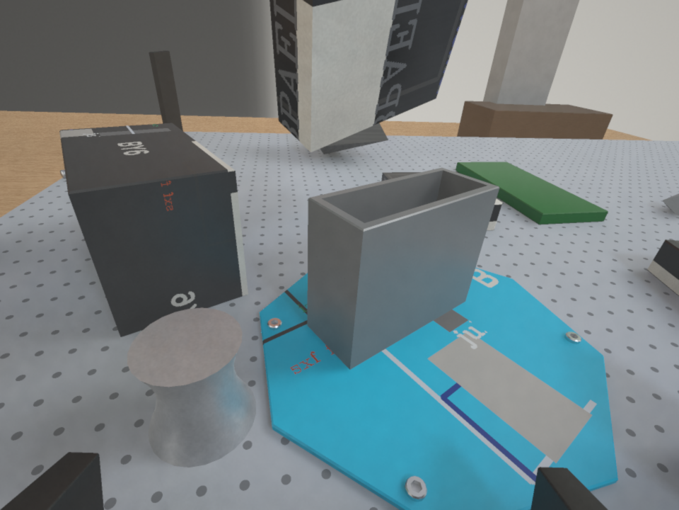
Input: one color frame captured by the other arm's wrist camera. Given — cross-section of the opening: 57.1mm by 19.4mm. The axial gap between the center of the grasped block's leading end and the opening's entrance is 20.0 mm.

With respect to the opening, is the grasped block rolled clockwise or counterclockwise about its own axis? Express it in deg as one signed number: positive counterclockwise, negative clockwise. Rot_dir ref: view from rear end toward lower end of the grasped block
1.7
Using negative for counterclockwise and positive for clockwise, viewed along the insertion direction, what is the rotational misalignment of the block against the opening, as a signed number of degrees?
-1.7°
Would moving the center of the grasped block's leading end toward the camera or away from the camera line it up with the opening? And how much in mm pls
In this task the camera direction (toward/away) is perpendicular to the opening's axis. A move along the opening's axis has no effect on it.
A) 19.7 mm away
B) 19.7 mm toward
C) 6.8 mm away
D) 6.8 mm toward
B
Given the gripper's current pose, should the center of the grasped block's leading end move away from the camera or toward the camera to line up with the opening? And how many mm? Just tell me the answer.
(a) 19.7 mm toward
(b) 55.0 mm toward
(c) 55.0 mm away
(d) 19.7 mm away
a
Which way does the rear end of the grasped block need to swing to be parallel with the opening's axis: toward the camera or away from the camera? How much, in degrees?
Away, 23.9°
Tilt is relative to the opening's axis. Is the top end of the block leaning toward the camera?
Yes
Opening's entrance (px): [411, 191]
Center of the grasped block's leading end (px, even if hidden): [361, 111]
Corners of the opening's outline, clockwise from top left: [321, 198], [443, 170], [487, 185], [364, 223]
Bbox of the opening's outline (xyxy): [321, 170, 487, 223]
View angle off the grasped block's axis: 57.4°
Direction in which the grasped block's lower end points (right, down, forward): [-0.08, 0.57, 0.82]
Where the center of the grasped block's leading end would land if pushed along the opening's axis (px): [357, 168]
